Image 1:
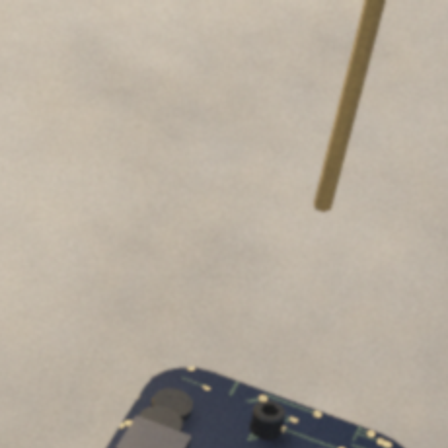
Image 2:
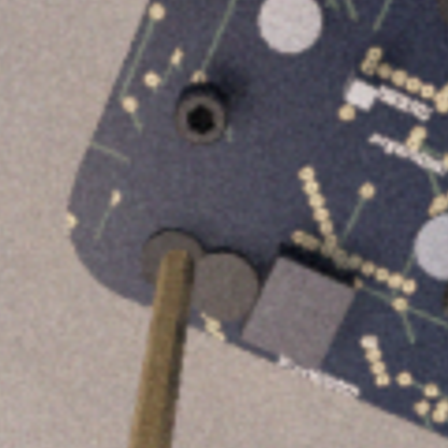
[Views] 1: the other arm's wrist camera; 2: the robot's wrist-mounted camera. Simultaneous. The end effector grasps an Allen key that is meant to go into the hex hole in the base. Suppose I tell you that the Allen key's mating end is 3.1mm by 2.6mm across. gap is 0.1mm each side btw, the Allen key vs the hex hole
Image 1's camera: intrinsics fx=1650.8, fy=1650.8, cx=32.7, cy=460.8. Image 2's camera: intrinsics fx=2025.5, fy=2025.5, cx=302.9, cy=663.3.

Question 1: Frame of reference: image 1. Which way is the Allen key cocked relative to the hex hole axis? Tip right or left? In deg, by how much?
0°

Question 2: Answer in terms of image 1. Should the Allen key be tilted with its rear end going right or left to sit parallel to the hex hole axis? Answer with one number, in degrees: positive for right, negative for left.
0

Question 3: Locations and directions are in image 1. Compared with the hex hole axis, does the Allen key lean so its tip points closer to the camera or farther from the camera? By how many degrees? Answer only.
0°
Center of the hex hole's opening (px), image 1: (270, 410)
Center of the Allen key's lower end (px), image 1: (322, 207)
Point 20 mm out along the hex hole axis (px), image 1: (292, 324)
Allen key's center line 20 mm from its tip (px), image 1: (349, 98)
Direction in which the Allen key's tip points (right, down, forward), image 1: [-0.08, 0.69, 0.72]
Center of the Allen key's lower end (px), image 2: (178, 264)
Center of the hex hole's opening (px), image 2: (201, 120)
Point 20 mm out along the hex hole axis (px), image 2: (192, 177)
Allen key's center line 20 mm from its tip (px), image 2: (164, 352)
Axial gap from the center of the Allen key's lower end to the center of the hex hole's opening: 4.4 cm
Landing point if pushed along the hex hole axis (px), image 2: (201, 120)
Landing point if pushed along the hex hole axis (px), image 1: (270, 410)
